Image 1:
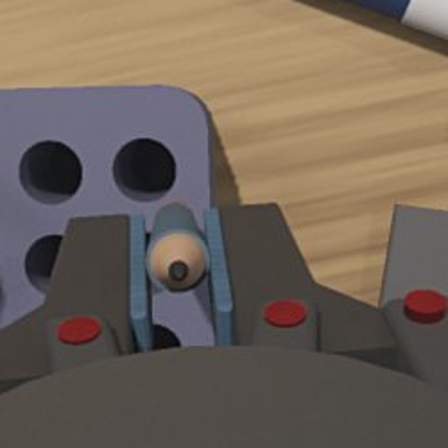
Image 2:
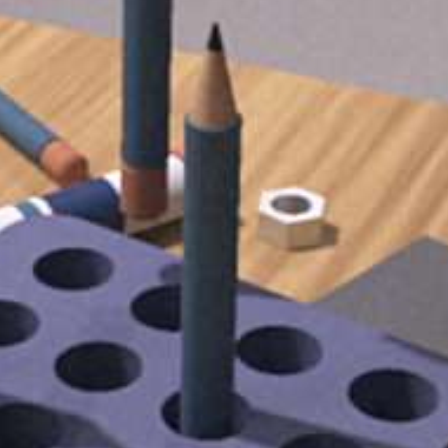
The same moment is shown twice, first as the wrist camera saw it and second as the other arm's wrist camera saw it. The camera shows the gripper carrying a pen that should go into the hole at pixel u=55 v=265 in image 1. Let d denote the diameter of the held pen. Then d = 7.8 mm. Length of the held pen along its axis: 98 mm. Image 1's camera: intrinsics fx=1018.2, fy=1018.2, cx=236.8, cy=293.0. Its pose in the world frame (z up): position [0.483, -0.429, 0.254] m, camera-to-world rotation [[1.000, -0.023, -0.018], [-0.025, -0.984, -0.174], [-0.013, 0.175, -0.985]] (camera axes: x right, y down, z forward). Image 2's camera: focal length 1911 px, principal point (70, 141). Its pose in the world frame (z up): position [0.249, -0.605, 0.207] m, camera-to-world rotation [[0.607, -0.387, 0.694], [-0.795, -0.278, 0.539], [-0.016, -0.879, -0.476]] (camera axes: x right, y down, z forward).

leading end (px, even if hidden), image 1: (174, 219)
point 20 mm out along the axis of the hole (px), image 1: (36, 280)
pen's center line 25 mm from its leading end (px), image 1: (175, 228)
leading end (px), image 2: (144, 213)
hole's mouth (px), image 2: (98, 366)
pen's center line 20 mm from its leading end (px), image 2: (146, 99)
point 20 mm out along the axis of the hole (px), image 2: (96, 255)
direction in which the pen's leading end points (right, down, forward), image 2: [0.00, 0.92, 0.40]
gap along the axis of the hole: 10.8 mm
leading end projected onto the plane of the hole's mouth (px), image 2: (143, 269)
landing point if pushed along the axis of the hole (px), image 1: (178, 214)
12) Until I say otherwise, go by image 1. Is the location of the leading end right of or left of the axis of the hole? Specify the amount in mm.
26.4 mm right
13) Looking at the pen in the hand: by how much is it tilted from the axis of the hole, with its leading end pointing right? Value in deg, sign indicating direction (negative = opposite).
-5
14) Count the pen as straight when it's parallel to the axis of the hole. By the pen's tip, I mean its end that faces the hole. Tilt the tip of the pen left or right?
Right
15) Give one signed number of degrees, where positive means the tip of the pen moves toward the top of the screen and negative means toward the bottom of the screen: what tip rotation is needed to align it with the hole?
2
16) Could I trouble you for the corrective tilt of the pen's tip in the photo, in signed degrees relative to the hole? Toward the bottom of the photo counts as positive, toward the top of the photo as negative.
-2°
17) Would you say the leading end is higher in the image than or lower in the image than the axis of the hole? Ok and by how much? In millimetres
11.1 mm higher
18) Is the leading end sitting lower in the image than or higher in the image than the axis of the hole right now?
higher
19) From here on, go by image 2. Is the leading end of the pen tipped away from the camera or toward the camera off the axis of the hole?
toward
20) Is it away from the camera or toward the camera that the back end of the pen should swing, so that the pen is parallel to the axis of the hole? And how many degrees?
5° toward
